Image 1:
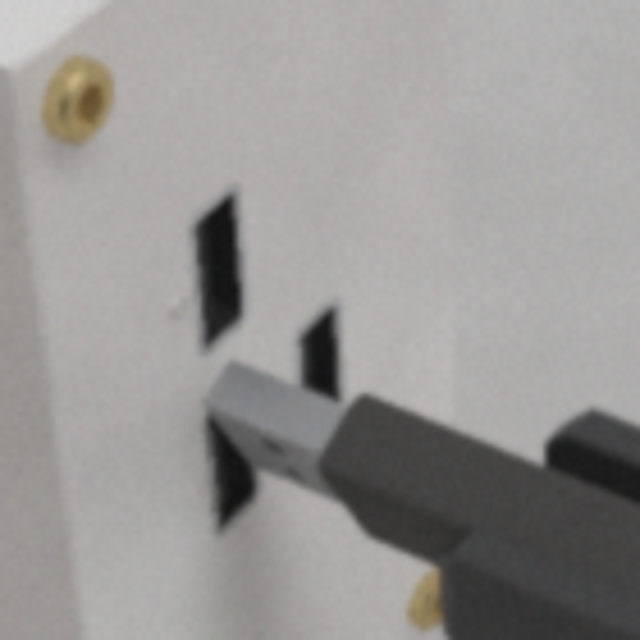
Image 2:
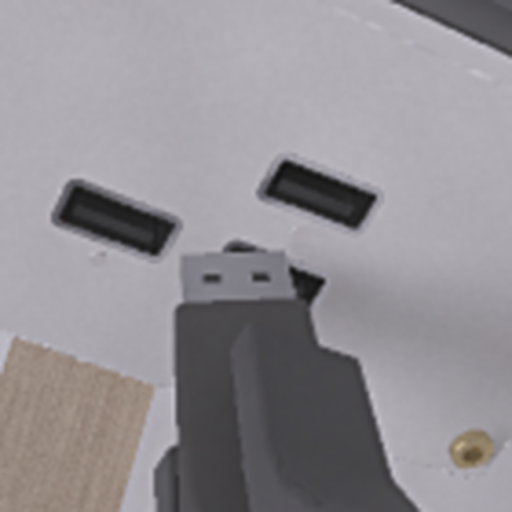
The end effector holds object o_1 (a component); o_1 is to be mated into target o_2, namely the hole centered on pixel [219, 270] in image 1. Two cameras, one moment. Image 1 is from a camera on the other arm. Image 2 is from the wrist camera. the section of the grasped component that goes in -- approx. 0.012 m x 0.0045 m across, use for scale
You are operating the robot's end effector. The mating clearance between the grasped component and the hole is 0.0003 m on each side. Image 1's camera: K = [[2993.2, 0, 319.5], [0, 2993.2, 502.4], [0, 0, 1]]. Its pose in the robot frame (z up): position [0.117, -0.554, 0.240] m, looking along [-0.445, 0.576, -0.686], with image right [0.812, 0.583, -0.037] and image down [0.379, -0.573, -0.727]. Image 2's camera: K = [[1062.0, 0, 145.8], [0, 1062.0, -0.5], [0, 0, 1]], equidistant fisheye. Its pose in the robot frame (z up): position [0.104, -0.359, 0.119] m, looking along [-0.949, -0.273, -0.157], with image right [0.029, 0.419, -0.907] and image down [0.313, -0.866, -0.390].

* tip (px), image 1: [240, 412]
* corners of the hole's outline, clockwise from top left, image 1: [193, 223], [234, 189], [243, 315], [204, 350]
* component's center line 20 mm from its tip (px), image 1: [445, 499]
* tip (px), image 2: [232, 267]
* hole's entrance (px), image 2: [116, 221]
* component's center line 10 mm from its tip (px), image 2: [239, 316]
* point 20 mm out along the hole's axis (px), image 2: [117, 325]
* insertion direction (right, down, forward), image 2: [-0.03, -0.31, 0.95]
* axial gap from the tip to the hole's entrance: 1 mm
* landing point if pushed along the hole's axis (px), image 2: [231, 263]
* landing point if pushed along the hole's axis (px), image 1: [231, 408]

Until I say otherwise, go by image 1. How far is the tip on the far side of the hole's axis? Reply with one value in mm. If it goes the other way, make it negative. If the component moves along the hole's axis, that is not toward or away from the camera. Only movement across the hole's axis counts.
11

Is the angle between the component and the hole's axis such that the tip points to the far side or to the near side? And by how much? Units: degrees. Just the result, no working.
far side, 1°

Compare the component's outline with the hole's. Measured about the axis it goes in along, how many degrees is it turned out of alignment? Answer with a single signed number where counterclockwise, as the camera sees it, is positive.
+26 degrees

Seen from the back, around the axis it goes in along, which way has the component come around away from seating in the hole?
Counterclockwise

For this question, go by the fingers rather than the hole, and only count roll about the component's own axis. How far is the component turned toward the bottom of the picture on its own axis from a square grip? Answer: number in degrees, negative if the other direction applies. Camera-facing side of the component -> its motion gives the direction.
26

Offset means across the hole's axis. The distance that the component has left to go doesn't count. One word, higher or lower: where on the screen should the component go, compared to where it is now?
higher

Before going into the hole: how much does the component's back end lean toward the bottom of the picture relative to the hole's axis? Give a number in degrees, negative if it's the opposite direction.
-1

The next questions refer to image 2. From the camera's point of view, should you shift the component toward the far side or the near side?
The near side

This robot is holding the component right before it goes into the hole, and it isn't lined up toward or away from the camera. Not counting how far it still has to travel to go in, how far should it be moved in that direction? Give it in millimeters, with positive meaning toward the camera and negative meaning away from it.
+7 mm
